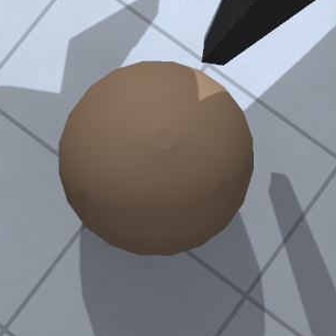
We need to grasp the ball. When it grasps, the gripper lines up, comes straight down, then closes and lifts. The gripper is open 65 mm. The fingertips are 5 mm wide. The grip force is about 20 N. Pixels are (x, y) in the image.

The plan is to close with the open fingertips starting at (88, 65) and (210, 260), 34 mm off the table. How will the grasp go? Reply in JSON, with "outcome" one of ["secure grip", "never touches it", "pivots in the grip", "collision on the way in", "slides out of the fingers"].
{"outcome": "secure grip"}
